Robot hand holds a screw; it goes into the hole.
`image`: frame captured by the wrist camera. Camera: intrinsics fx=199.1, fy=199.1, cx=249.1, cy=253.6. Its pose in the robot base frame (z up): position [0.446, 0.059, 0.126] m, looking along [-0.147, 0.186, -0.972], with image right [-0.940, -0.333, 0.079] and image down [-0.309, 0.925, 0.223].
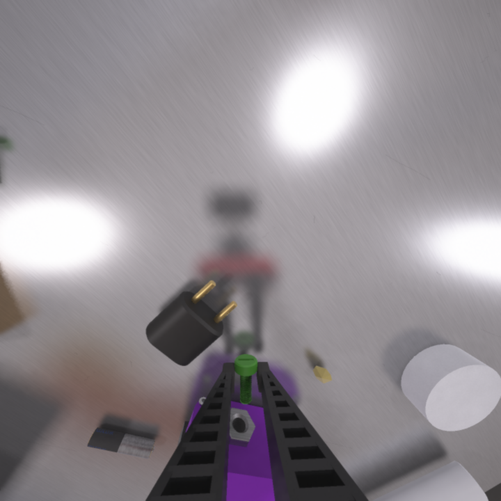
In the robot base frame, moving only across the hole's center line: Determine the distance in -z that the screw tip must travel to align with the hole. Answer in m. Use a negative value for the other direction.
-0.0052
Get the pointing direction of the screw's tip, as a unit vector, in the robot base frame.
[-0.31, 0.93, 0.20]
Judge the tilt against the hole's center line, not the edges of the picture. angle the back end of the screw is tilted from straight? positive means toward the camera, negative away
-4°
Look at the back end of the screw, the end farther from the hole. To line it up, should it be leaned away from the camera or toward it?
Toward it
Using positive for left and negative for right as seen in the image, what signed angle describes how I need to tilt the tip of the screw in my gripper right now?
21°
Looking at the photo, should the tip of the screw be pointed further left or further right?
It should be pointed further left.
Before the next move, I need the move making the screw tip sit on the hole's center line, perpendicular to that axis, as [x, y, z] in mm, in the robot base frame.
[-0.1, 0.0, 5.2]
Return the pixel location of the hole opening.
(239,422)
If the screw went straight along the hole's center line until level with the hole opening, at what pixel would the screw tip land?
(239,414)
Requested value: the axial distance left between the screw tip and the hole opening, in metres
0.0129 m
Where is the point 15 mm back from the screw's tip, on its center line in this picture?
(245,378)
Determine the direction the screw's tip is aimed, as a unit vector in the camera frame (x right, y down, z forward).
[-0.01, 1.00, 0.02]
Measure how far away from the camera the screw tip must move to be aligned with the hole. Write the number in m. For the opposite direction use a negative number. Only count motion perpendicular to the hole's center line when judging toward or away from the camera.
-0.0047
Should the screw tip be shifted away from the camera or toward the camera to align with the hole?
Toward
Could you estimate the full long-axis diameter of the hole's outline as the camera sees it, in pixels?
16 px
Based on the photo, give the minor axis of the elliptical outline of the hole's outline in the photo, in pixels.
12 px
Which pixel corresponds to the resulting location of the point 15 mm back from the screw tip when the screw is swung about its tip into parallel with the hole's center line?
(253,382)
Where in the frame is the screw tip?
(245,400)
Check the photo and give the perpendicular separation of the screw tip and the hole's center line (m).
0.0052 m
